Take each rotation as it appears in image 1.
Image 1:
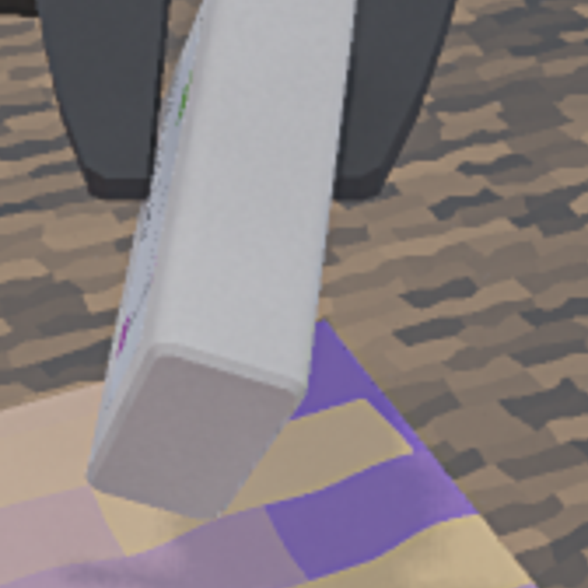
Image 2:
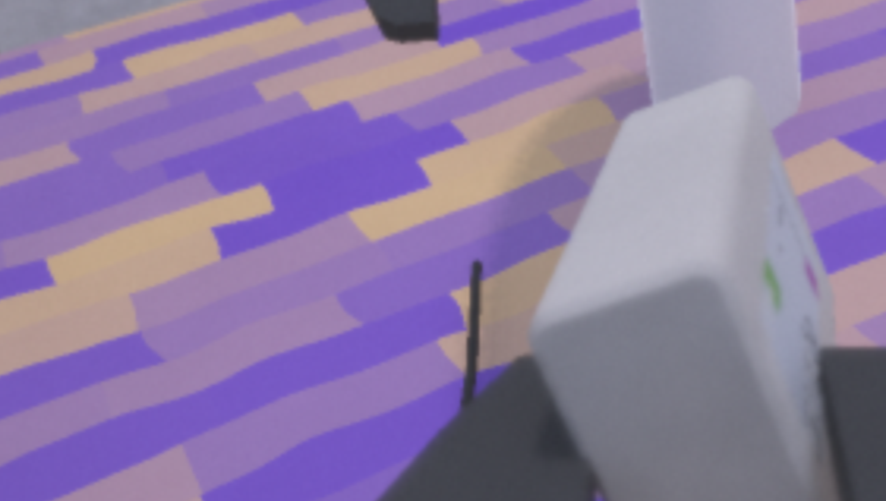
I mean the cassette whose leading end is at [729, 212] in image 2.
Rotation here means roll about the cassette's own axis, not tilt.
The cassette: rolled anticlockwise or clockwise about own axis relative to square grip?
clockwise
